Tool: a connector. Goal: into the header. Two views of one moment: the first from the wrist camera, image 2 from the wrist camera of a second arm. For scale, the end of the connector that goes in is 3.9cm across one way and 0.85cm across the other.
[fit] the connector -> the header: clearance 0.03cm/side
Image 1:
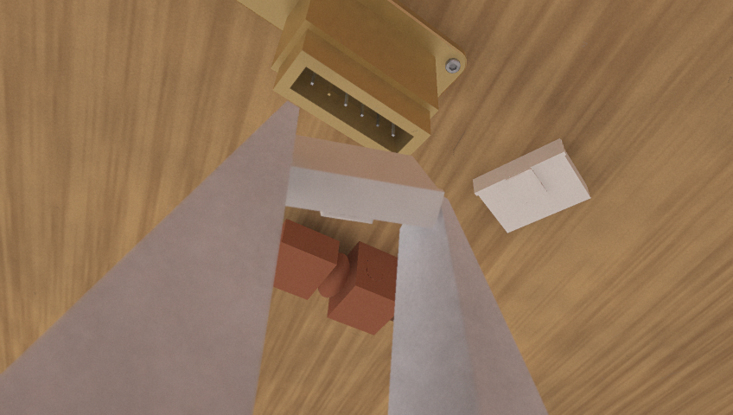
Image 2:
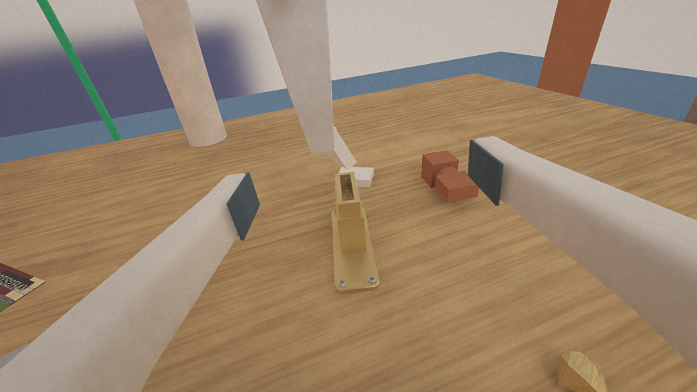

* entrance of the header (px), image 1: (353, 113)
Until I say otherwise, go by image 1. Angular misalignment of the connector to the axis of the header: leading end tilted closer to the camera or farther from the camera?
farther
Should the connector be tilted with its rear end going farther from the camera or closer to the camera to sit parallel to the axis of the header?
farther
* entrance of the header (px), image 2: (346, 186)
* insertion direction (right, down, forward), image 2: [0.09, 0.83, 0.55]
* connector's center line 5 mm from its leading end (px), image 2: (337, 153)
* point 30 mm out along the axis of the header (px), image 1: (346, 177)
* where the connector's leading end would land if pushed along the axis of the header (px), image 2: (344, 189)
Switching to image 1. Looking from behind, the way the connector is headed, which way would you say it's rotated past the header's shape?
Counterclockwise.
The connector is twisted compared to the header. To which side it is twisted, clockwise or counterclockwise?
Counterclockwise
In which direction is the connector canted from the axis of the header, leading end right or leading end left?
left
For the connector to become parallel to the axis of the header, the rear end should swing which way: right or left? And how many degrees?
8.5 deg left
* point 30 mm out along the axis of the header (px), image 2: (342, 151)
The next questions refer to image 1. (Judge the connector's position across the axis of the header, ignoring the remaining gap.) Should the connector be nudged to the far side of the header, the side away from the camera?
Yes
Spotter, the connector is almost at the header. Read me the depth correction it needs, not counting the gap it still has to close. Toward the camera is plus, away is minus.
-3.6 mm
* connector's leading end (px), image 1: (338, 158)
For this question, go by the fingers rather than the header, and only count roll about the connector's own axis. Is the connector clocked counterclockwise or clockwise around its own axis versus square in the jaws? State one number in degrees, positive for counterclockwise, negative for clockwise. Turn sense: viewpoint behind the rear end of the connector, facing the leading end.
21.6
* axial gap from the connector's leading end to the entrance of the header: 26.8 mm
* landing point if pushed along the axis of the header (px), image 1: (345, 101)
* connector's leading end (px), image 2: (341, 158)
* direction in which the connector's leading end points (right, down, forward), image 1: [-0.15, -0.36, 0.92]
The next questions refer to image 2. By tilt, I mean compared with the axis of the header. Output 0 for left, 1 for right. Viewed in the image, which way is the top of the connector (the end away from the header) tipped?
0
